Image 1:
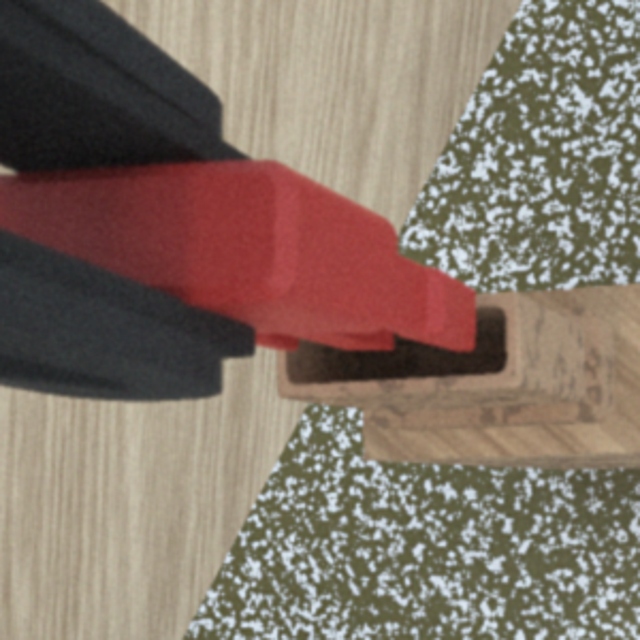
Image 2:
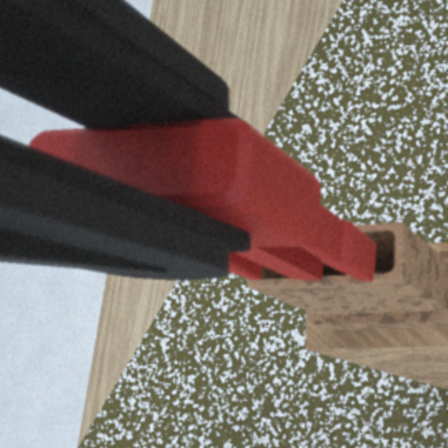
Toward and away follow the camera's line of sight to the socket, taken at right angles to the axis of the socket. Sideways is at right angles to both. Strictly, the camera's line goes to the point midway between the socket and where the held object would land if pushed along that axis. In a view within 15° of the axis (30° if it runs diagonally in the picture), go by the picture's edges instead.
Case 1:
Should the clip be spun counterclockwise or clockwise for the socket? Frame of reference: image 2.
Counterclockwise
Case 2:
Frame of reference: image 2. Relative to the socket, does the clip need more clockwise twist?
No.
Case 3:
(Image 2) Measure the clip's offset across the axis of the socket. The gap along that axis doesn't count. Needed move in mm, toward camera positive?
-1 mm
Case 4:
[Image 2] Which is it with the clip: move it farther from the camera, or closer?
Move it farther from the camera, 1 mm.
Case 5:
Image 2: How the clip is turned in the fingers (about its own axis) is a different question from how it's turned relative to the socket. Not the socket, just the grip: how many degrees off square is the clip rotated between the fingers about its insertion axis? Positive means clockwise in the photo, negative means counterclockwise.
3°
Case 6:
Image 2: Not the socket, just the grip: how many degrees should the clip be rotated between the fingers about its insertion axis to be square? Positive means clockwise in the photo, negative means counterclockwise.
-3°
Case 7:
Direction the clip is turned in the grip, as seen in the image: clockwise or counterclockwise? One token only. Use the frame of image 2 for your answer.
clockwise
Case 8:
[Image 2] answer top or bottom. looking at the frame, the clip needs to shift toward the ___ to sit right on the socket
top
